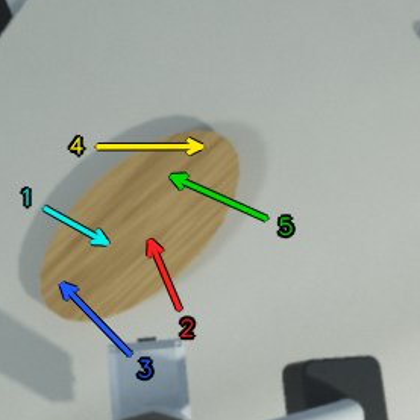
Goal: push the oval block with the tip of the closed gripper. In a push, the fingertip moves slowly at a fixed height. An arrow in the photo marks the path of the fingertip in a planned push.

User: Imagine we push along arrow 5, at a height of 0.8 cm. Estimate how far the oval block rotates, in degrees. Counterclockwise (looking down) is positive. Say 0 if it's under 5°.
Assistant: 28
